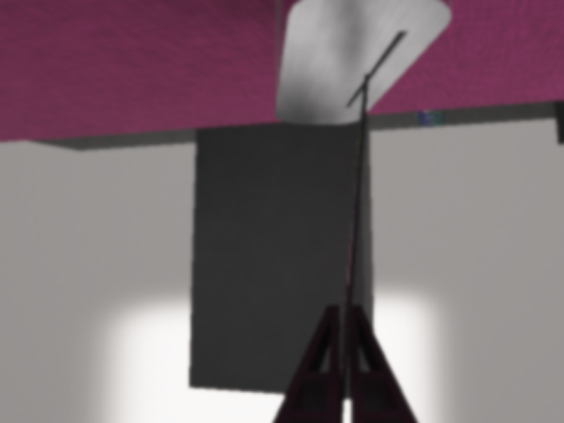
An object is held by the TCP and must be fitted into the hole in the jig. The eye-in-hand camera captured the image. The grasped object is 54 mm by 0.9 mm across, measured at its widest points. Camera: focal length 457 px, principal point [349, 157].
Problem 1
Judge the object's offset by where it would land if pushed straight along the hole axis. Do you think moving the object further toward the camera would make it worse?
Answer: No
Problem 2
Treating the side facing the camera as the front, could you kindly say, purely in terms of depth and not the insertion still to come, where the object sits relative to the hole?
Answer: Behind it
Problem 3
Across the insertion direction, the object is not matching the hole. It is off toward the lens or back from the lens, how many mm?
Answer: Back from the lens, 8.2 mm.
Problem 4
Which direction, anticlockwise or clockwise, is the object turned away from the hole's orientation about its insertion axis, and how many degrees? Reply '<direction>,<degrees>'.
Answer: anticlockwise,10.4
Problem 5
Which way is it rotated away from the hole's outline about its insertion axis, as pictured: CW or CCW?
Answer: CCW
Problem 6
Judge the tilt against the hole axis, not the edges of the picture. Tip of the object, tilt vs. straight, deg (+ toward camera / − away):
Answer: -5.0°
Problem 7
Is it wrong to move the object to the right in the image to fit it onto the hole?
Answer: No
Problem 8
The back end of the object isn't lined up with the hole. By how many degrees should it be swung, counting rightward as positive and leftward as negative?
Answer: +5.3°
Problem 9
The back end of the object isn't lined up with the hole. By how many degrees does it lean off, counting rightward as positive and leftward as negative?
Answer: -5.3°
